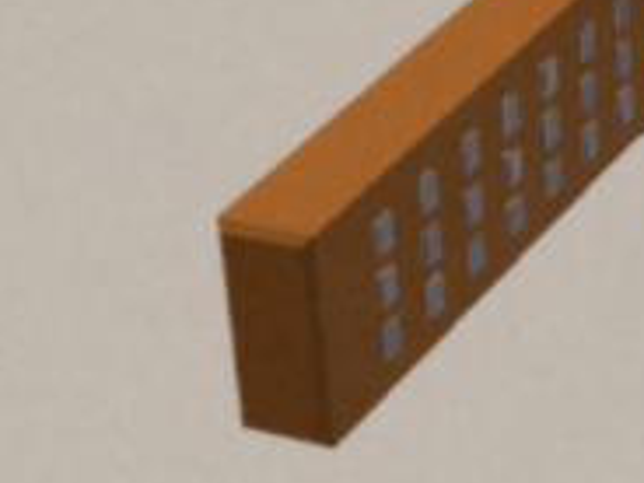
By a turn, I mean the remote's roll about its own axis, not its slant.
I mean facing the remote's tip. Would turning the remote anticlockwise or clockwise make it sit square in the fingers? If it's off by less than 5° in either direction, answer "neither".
clockwise
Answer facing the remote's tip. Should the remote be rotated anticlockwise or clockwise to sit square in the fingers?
clockwise
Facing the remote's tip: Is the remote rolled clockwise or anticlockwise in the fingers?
anticlockwise
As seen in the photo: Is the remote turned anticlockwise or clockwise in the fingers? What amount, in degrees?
anticlockwise, 25°
